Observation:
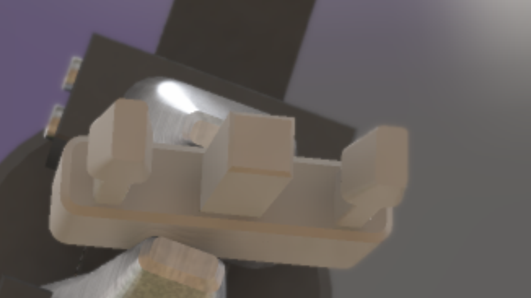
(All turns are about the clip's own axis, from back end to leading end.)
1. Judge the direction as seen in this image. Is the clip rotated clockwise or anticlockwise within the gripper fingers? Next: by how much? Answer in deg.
15° anticlockwise
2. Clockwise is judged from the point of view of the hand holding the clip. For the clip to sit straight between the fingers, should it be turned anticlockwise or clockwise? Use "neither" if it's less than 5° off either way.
Anticlockwise
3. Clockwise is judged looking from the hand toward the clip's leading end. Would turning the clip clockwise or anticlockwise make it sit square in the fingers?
Anticlockwise
